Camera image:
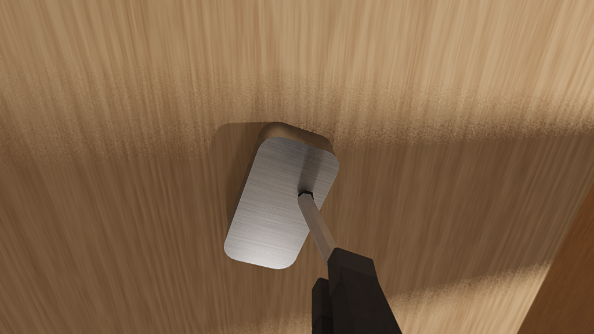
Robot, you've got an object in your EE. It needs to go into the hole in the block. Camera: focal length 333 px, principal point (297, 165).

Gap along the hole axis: 2.3 mm
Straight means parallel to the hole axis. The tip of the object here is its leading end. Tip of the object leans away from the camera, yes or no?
No
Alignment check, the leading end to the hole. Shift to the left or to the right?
Right
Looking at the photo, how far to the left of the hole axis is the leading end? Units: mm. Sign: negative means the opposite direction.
1.2
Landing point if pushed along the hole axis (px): (303, 196)
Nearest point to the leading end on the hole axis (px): (306, 199)
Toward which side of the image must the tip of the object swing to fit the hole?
Right
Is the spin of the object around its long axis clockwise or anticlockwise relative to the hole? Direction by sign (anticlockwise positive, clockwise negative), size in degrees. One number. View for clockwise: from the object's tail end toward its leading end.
0
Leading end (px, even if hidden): (304, 198)
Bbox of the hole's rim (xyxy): [298, 190, 313, 203]
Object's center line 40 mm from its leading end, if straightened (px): (312, 247)
